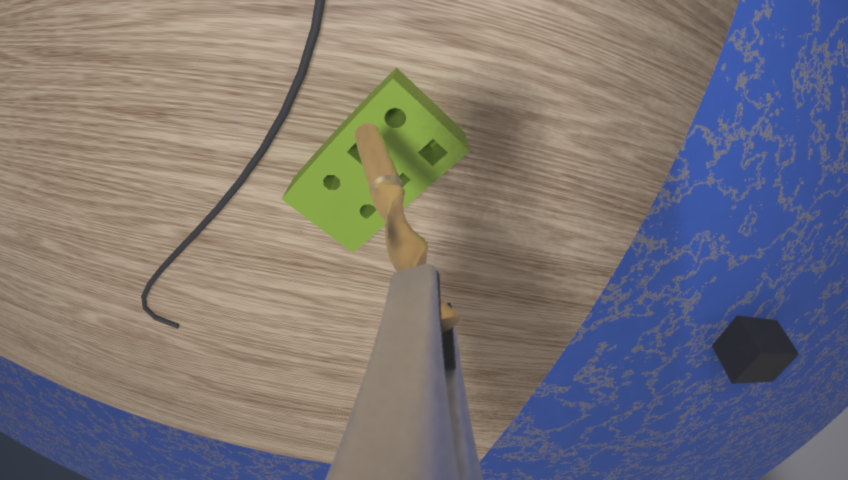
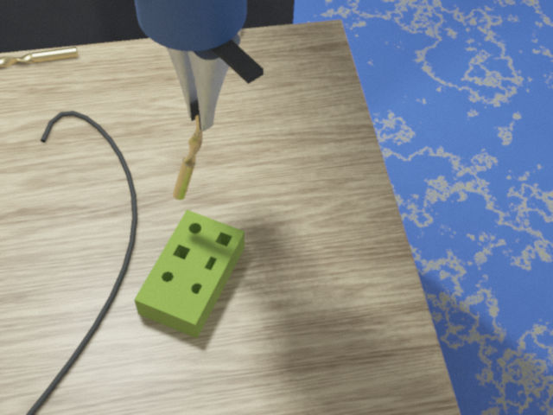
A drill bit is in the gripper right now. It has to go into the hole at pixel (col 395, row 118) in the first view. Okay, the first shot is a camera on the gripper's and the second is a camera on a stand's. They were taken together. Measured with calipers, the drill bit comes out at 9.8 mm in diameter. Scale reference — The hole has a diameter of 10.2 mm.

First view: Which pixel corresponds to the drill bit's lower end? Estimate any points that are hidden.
(367, 134)

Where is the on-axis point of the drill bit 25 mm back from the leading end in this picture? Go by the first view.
(377, 163)

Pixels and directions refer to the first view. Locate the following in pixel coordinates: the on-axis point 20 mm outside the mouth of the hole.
(392, 133)

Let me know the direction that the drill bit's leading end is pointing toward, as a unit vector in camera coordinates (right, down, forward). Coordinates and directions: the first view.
[-0.25, -0.60, 0.76]

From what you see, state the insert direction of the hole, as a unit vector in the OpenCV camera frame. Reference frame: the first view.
[0.00, -0.58, 0.81]

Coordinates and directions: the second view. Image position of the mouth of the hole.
(195, 228)

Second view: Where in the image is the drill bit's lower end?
(178, 195)

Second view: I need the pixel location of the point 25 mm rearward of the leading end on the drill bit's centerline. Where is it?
(184, 175)

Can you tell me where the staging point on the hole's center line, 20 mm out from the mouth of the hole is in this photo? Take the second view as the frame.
(193, 214)

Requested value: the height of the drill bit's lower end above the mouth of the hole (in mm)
39.7

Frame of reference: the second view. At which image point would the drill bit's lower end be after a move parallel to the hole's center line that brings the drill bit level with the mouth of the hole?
(182, 223)

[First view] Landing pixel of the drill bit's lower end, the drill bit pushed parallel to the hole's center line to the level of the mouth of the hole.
(377, 103)

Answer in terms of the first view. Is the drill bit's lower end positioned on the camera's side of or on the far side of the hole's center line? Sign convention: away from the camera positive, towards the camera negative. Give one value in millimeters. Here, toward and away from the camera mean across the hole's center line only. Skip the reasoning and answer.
-5.2

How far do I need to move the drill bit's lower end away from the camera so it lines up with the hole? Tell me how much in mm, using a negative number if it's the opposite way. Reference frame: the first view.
+5.2
